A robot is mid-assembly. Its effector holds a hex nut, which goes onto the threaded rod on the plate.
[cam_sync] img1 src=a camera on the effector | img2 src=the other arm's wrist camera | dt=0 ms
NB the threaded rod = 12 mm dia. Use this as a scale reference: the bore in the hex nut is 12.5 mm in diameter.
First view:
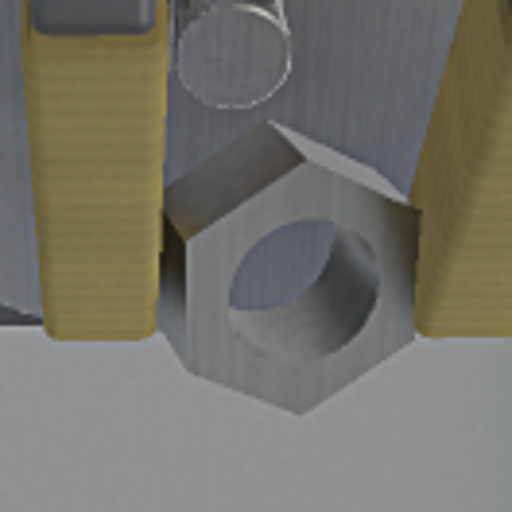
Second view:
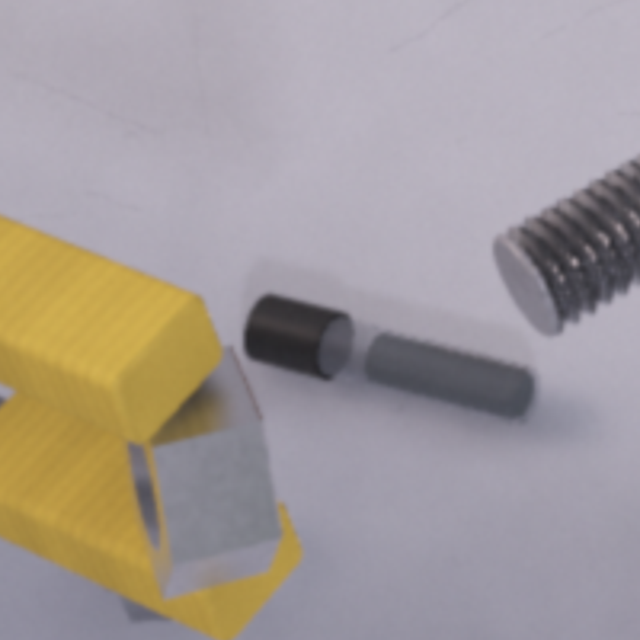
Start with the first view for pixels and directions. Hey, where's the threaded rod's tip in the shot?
(234, 59)
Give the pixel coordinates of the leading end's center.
(263, 243)
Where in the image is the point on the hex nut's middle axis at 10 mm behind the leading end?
(303, 291)
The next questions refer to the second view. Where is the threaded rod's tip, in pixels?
(521, 288)
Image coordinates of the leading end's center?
(251, 457)
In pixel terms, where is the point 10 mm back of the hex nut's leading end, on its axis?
(145, 484)
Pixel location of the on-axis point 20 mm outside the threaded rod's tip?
(344, 391)
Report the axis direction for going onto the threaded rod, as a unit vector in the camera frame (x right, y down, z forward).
[0.80, -0.44, 0.42]
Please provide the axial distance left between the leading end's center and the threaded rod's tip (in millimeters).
31 mm
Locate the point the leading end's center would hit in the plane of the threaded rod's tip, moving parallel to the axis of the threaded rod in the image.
(528, 296)
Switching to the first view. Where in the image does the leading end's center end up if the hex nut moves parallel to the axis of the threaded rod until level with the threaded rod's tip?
(232, 70)
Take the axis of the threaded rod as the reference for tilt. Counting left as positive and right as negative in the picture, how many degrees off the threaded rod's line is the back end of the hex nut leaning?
-14.2°
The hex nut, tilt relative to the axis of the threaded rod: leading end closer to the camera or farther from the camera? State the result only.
farther
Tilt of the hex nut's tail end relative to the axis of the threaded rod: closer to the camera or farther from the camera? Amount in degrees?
closer, 8.3°
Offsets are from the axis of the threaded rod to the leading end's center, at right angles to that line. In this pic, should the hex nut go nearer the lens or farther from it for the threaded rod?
Nearer
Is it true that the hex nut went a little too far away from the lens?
Yes
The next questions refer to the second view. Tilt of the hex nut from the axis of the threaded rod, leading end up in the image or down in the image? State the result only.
down
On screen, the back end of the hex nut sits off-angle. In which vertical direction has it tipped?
Up
